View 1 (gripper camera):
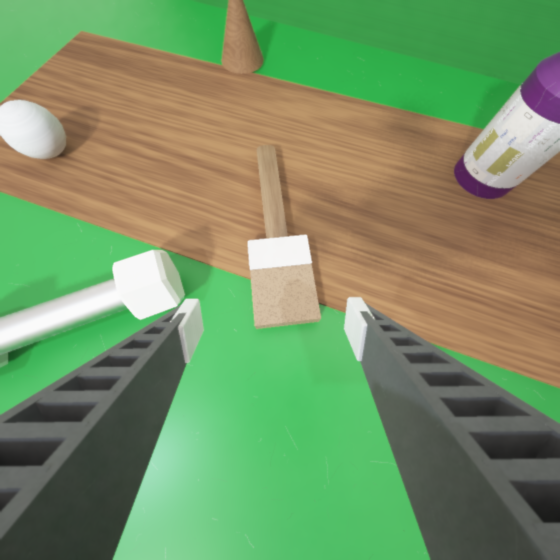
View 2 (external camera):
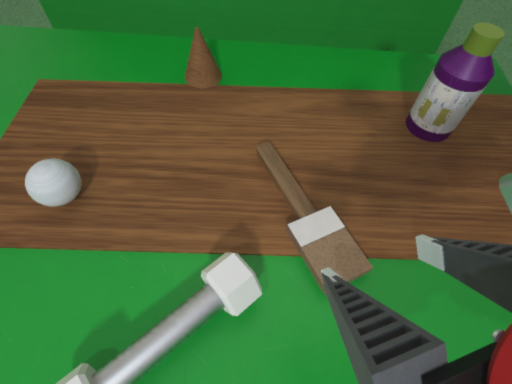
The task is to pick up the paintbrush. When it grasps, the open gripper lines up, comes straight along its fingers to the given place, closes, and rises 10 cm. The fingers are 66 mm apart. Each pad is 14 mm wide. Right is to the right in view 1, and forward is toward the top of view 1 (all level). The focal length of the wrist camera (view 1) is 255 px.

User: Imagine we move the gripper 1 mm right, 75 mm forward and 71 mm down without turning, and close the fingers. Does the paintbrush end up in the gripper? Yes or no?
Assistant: Yes

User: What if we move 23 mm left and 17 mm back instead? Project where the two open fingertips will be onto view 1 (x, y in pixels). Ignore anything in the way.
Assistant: [145, 354] and [297, 352]

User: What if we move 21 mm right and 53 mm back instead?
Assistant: [241, 450] and [412, 448]
